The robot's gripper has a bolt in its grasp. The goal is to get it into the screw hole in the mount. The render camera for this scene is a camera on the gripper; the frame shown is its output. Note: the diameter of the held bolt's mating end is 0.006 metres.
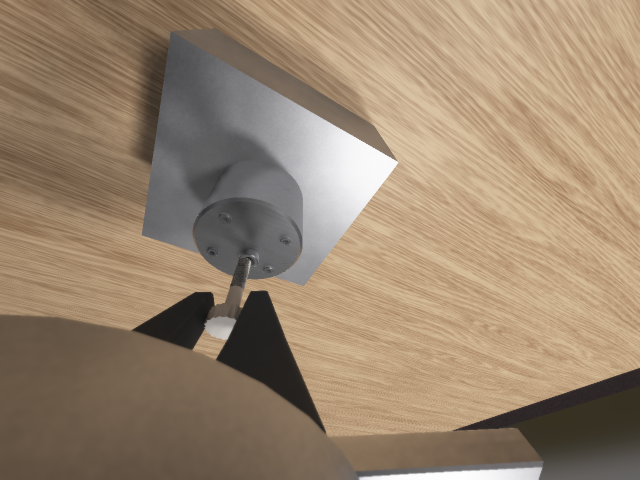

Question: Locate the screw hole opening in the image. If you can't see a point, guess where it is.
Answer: [248, 261]
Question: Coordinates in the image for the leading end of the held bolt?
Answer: [244, 261]
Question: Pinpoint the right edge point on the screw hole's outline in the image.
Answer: [254, 262]
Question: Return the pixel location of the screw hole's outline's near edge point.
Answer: [249, 257]
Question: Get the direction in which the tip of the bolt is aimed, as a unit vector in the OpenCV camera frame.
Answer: [-0.04, -0.61, 0.79]
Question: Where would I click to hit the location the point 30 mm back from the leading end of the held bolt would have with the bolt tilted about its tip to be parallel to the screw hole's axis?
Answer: [230, 318]
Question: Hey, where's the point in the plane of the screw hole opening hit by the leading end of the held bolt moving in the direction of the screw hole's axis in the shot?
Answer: [246, 254]
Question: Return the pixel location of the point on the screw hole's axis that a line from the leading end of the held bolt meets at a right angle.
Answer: [246, 268]
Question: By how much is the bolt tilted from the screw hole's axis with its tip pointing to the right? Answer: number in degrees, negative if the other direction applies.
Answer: 1
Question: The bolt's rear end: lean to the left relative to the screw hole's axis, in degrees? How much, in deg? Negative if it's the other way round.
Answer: 1
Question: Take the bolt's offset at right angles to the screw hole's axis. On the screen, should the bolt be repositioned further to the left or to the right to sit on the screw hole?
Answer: It should be repositioned further to the right.
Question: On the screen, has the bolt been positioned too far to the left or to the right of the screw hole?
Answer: It has been positioned too far to the left.
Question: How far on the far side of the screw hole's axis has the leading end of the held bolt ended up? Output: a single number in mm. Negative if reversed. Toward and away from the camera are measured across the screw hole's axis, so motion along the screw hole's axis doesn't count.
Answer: -4.6
